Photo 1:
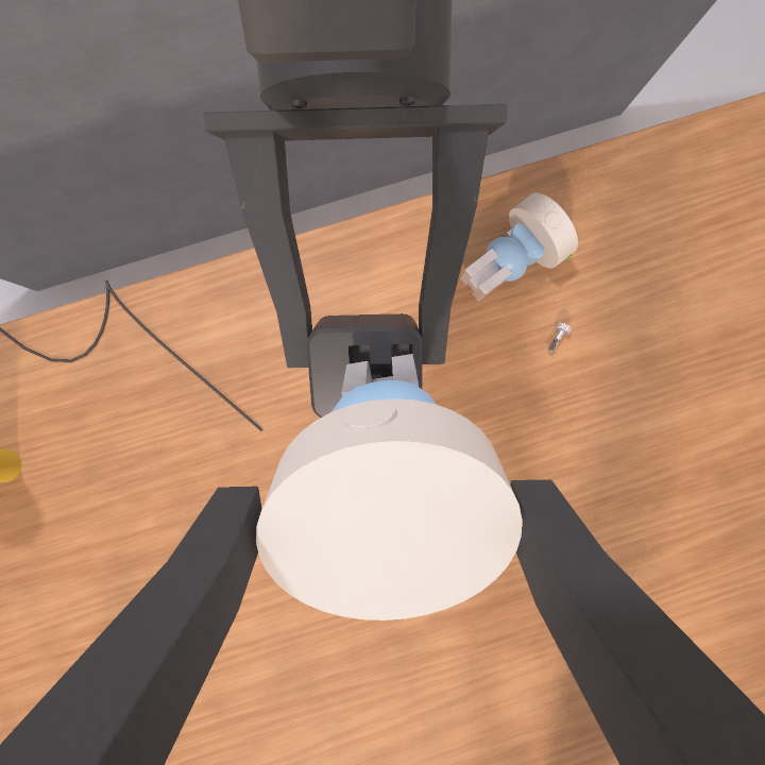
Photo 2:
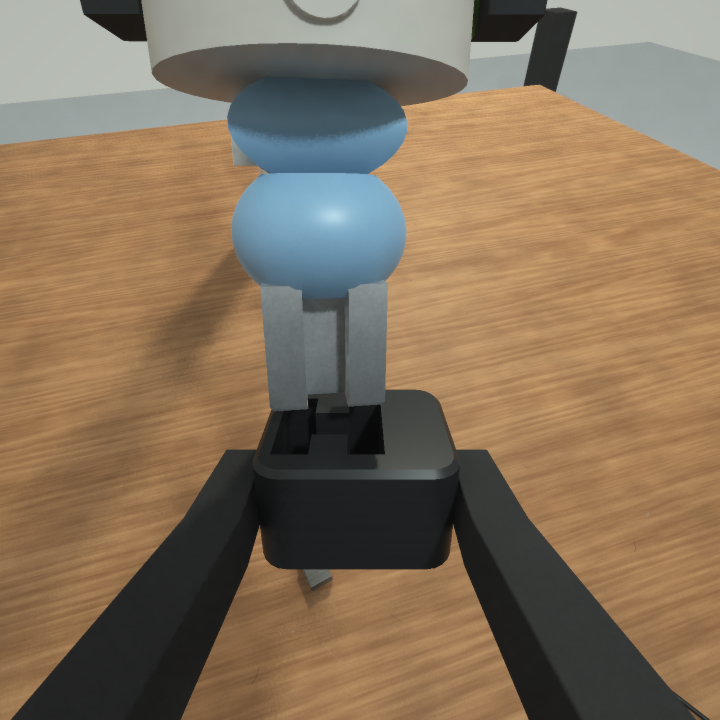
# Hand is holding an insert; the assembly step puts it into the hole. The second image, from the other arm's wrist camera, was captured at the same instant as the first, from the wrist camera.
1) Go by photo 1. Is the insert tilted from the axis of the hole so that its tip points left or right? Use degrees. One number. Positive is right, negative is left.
0

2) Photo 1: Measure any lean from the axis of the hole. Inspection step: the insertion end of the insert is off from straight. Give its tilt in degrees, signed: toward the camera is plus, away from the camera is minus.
3°

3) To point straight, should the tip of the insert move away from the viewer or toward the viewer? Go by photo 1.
away

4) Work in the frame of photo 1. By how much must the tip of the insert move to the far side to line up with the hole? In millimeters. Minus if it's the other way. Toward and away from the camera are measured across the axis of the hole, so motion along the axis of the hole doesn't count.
-1.9

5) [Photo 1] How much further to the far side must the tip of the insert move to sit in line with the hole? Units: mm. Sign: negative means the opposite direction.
-1.9

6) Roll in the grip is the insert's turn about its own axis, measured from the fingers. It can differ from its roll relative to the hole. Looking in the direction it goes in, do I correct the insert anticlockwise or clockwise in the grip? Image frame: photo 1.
clockwise

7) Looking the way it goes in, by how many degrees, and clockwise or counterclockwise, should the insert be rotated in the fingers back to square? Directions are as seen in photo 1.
It should be rotated 8° clockwise back to square.

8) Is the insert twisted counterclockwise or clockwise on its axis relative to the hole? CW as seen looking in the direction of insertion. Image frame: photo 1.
counterclockwise

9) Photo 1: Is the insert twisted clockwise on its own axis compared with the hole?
no
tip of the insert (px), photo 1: x=385, y=388
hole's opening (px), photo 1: x=381, y=375
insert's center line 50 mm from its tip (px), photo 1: x=386, y=458
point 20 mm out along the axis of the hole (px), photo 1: x=381, y=393
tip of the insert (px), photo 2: x=324, y=385
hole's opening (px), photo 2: x=331, y=423
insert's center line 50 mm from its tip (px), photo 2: x=318, y=159
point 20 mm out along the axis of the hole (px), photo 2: x=328, y=348
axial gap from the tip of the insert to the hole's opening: 9.4 mm
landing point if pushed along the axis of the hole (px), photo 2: x=326, y=419
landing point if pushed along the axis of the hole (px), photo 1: x=384, y=379

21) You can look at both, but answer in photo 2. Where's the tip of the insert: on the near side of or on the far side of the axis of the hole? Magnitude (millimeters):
far side, 2.1 mm

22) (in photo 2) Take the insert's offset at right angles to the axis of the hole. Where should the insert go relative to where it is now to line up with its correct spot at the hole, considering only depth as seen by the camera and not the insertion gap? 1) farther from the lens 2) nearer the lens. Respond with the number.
2
